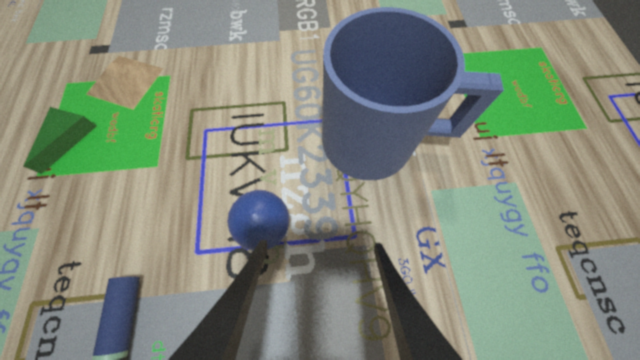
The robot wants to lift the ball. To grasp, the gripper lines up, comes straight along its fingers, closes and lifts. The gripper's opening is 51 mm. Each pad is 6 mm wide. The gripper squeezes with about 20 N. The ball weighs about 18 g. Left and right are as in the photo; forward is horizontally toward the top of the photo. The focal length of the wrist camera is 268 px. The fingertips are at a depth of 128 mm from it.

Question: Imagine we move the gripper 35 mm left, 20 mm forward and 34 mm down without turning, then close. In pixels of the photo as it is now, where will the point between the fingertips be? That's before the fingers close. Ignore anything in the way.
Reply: [263, 221]

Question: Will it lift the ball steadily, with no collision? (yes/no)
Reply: yes

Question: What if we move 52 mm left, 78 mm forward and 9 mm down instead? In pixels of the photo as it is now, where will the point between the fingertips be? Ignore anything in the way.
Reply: [237, 118]

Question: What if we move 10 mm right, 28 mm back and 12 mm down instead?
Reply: [342, 308]

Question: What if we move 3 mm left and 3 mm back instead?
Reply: [314, 250]

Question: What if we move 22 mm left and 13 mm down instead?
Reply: [277, 248]
